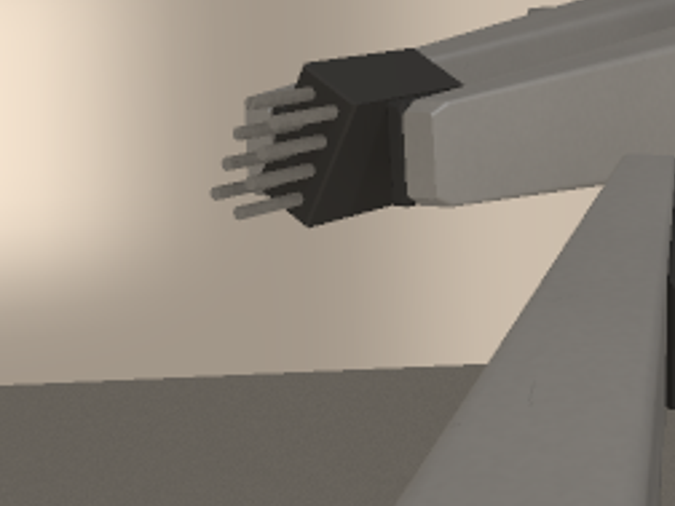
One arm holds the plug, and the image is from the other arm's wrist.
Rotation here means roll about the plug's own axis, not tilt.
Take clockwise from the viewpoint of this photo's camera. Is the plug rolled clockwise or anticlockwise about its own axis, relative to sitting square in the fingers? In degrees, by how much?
Clockwise, 30.8°

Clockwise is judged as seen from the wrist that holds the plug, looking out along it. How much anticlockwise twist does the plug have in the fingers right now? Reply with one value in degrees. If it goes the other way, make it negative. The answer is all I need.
30.8

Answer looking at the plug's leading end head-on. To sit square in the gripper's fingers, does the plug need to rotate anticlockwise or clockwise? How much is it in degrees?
Anticlockwise, 30.8°
